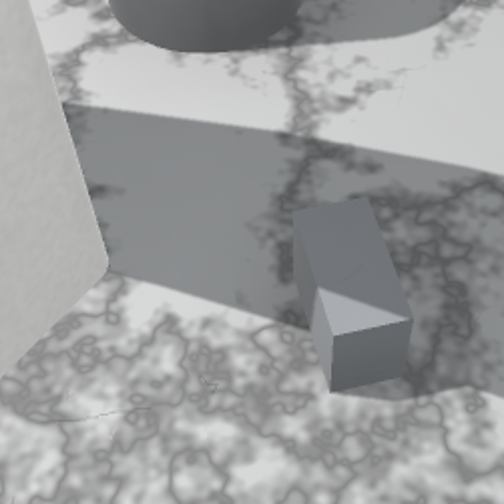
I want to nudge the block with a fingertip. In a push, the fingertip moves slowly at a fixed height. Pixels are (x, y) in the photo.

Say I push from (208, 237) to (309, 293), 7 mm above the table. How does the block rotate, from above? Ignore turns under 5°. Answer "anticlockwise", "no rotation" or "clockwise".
clockwise
